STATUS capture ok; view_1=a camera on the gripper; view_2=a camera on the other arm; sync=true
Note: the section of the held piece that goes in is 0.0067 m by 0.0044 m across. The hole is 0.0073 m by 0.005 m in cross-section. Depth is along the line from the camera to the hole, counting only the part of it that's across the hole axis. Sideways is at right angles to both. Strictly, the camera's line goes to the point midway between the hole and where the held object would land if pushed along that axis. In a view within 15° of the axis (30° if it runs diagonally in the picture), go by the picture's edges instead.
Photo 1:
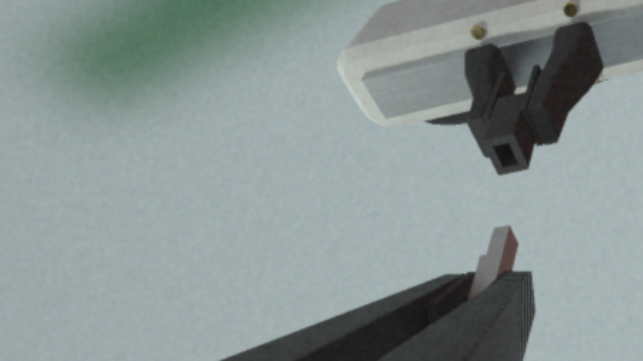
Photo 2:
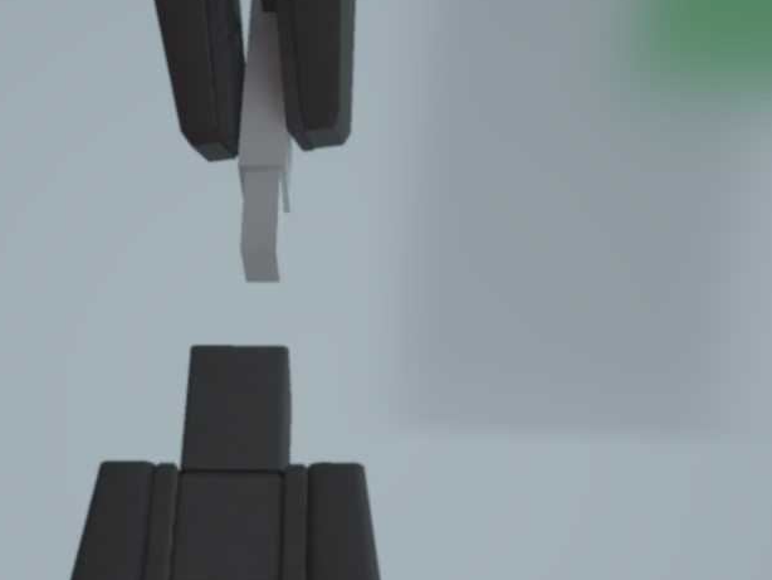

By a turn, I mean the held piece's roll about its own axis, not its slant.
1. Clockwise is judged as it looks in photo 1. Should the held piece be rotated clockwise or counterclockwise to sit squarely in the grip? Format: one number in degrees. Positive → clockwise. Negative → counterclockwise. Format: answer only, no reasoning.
9

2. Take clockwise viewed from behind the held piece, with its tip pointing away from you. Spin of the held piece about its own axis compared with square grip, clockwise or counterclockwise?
counterclockwise

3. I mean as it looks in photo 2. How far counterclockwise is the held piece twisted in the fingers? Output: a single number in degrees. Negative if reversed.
-9

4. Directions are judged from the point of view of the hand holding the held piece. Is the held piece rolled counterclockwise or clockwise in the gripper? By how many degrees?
counterclockwise, 9°
